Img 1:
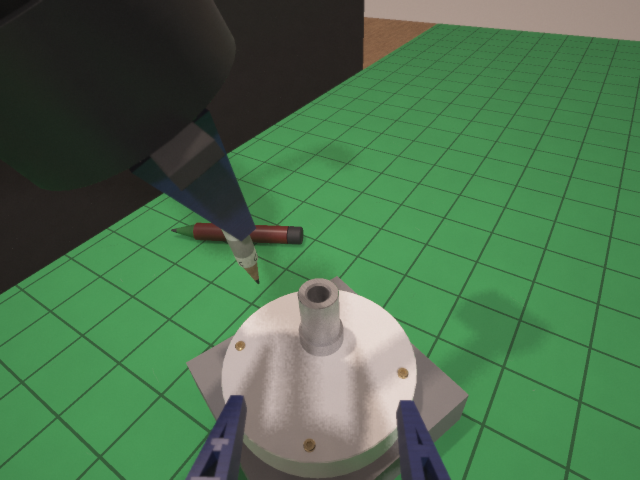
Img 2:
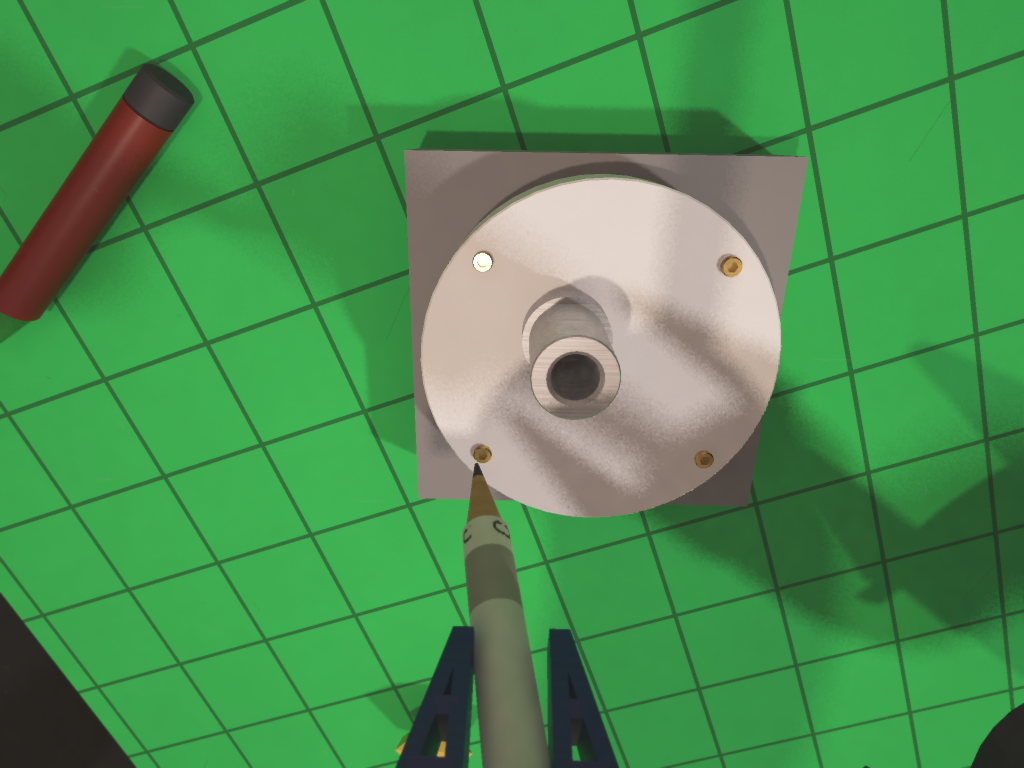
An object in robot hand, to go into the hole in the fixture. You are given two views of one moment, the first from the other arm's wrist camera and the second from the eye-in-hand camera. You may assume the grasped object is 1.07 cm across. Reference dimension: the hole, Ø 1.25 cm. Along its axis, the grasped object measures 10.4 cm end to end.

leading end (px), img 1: [258, 283]
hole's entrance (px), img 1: [318, 292]
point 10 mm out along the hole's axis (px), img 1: [317, 280]
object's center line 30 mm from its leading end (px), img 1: [245, 253]
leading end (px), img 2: [476, 464]
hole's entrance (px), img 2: [575, 379]
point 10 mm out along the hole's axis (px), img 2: [578, 394]
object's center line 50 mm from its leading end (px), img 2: [498, 628]
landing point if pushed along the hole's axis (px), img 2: [477, 459]
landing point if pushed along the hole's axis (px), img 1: [259, 286]

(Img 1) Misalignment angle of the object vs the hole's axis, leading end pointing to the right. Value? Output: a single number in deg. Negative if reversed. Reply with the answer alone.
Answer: 5

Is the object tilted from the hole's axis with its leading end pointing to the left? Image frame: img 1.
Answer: no

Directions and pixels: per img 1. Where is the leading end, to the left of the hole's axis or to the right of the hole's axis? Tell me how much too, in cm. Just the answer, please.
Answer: left, 3.18 cm

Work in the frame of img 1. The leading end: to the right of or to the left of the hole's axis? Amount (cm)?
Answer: left, 3.18 cm

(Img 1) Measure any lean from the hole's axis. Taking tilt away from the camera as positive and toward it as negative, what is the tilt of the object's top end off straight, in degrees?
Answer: -12°

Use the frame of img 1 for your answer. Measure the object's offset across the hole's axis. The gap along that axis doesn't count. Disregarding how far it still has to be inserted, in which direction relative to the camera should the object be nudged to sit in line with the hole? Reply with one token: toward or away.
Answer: toward

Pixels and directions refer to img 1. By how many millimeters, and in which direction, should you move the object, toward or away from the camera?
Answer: 11.5 mm toward the camera

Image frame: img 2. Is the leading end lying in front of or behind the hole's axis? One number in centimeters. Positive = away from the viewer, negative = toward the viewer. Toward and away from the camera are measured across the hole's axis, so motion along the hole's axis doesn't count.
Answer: 2.25
